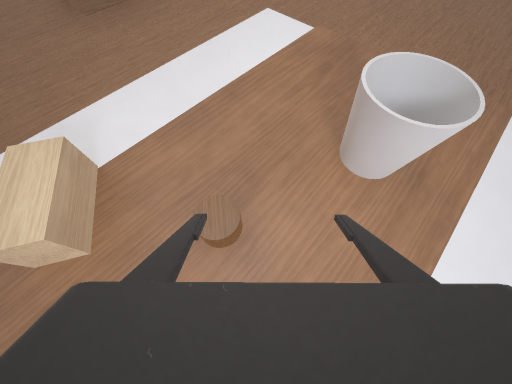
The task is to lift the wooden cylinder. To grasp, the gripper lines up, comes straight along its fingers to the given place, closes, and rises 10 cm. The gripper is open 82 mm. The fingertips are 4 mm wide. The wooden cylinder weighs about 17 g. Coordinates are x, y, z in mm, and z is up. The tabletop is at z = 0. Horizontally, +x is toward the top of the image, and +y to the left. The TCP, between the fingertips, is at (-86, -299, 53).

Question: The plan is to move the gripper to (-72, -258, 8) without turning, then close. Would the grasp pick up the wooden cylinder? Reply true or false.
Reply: true
